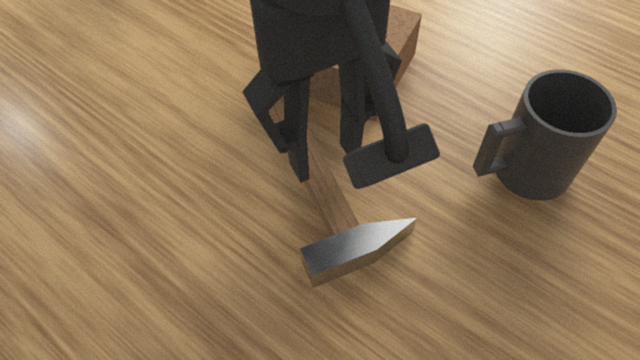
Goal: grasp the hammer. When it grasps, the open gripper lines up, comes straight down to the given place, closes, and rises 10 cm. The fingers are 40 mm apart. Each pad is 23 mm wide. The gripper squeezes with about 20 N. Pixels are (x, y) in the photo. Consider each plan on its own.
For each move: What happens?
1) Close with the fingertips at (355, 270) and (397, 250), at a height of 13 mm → A finger hits the hammer on the way in.
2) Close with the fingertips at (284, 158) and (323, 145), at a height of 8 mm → It swings in the fingers, since they grip too far from its center of mass.
